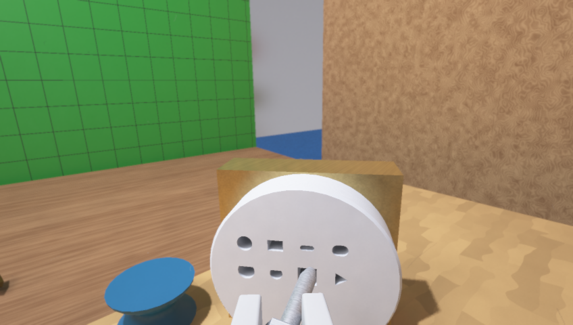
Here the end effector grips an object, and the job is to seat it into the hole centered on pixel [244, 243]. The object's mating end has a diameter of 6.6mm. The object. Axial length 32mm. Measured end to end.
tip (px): (311, 270)
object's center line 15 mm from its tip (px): (297, 303)
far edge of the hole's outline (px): (242, 249)
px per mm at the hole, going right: 2.1
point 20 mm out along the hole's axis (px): (229, 268)
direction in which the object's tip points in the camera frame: [0.39, -0.49, 0.78]
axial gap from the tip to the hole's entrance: 1.97 cm
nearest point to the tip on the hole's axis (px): (229, 267)
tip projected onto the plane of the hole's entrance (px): (315, 244)
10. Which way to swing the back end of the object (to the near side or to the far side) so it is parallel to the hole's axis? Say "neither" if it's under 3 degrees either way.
near side
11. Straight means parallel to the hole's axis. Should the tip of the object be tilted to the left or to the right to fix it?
The tip should be tilted to the left.
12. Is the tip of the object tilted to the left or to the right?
The tip is tilted to the right.
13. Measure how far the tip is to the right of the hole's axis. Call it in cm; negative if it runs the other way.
3.13
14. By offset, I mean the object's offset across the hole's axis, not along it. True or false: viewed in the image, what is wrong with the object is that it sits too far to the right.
True
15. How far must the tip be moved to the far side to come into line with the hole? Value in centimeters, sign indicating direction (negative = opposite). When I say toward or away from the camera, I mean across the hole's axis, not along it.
1.40
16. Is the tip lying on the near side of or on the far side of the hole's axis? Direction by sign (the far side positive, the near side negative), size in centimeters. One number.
-1.40
